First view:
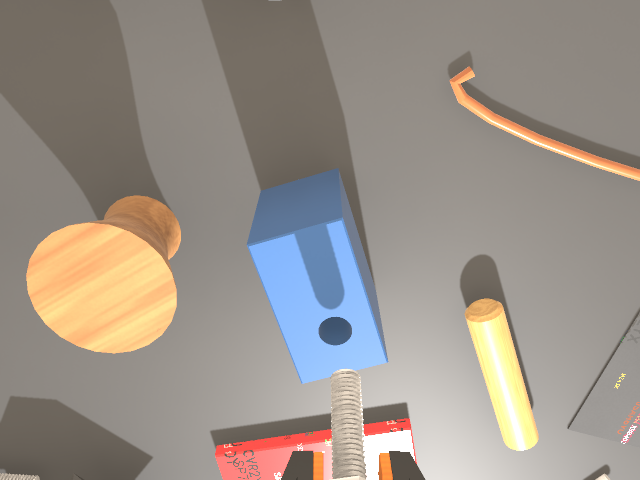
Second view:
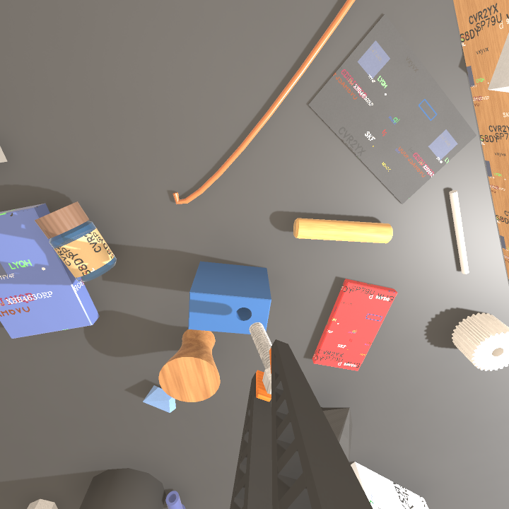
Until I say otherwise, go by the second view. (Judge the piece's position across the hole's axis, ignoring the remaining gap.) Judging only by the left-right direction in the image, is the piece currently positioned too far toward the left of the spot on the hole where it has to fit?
No
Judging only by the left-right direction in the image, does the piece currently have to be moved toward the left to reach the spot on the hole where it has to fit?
Yes
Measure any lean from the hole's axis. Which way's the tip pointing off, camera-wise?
Toward the camera.
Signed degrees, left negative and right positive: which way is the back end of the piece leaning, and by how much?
+16°
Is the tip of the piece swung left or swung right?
It's swung left.
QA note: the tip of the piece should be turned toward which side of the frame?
Right
